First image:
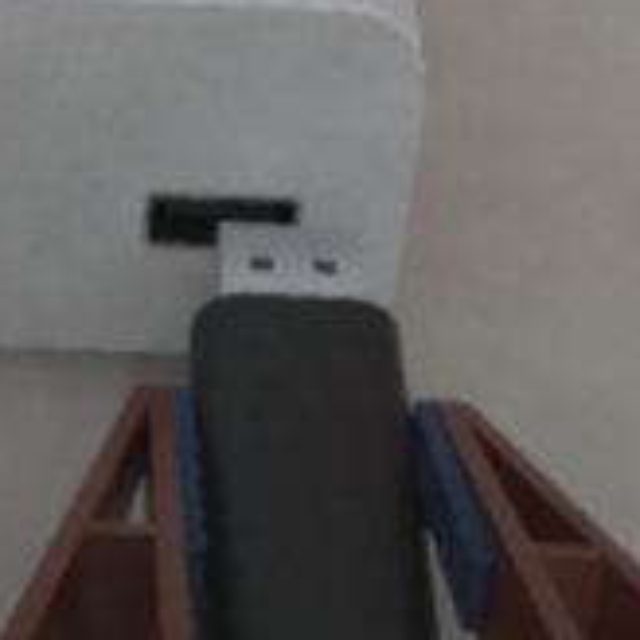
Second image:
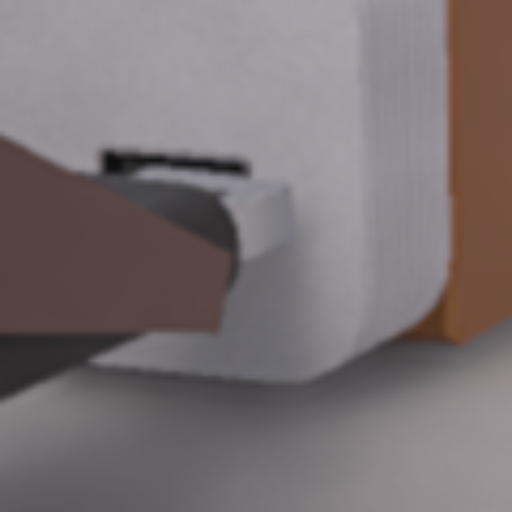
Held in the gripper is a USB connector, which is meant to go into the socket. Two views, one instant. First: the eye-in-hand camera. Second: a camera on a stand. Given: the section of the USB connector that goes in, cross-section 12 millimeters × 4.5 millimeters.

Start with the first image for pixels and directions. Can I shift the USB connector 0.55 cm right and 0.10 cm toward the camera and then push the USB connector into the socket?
No. That move goes the wrong way. Move the USB connector 0.55 cm left and 0.10 cm toward the camera. Then guide it straight in.
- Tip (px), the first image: (287, 245)
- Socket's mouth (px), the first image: (221, 222)
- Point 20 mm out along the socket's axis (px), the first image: (225, 374)
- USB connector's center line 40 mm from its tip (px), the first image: (312, 592)
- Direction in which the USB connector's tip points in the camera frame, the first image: [0.00, -0.65, 0.76]
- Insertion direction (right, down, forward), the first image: [0.00, -0.65, 0.76]
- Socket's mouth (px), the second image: (174, 187)
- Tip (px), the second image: (223, 203)
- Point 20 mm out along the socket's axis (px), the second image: (25, 242)
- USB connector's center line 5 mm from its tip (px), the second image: (189, 217)
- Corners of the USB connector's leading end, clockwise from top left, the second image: (151, 166), (294, 182), (295, 240), (152, 224)
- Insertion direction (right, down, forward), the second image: [0.25, -0.21, 0.94]
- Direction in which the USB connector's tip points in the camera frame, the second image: [0.25, -0.21, 0.94]
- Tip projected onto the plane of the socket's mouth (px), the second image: (239, 196)
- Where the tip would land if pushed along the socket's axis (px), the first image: (285, 228)
